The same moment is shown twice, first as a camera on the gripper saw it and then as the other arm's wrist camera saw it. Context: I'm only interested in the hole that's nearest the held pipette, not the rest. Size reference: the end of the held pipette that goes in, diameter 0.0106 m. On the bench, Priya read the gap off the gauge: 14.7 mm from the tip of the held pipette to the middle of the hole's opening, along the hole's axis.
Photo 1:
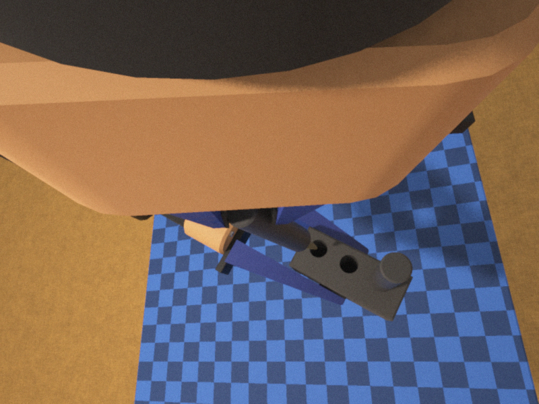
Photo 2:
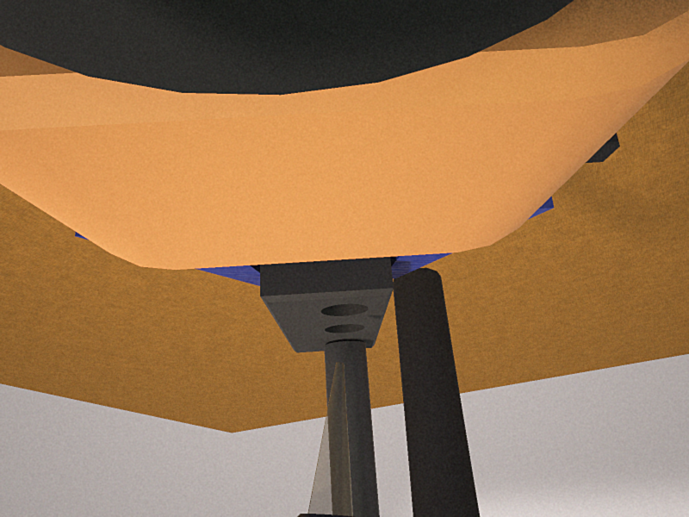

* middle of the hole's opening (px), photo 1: [318, 248]
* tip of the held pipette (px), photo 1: [316, 248]
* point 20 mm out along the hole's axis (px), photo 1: [316, 243]
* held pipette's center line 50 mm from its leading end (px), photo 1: [291, 235]
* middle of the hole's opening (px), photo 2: [344, 310]
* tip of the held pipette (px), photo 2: [339, 363]
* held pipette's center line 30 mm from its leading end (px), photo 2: [332, 484]
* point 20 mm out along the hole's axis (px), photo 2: [349, 382]
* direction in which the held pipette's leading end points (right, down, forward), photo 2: [0.06, -0.85, 0.52]
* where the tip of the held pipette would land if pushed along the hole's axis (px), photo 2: [336, 311]
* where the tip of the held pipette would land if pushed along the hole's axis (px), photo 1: [317, 251]

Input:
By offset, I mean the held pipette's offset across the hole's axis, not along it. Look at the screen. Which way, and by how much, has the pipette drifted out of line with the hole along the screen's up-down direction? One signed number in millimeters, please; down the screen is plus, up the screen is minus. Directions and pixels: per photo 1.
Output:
+2.1 mm

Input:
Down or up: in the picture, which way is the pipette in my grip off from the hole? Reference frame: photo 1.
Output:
down

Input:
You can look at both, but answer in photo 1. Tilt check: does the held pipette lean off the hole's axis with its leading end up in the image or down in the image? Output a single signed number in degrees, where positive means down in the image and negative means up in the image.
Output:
-0.7

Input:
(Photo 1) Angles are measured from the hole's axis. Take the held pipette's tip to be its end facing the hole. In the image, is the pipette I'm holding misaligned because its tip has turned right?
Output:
Yes

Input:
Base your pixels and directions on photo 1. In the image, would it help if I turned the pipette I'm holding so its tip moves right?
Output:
No

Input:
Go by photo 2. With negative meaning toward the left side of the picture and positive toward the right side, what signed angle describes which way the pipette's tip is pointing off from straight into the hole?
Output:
+6.8°
